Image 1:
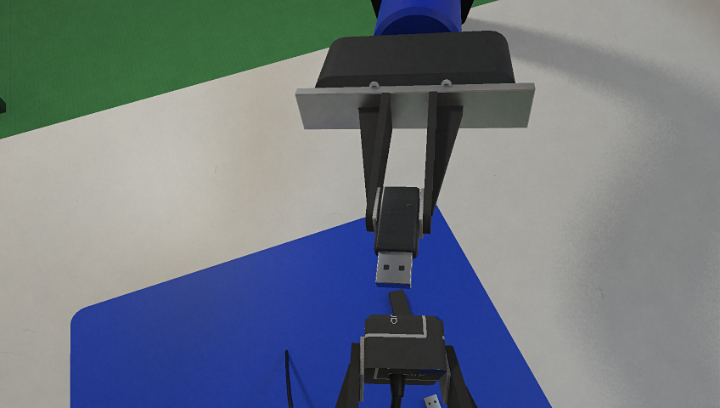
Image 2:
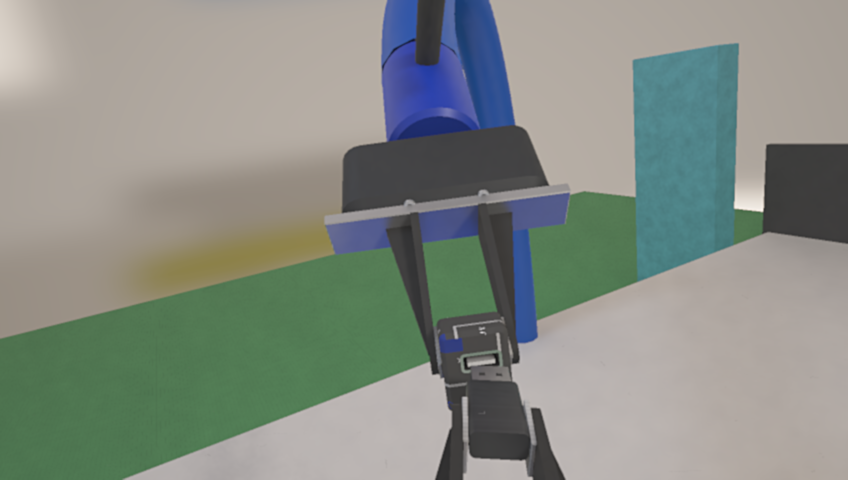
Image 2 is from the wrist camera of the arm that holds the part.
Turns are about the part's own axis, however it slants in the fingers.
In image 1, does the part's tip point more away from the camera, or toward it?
Toward
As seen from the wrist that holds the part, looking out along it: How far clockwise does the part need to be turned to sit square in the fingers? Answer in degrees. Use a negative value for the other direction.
0
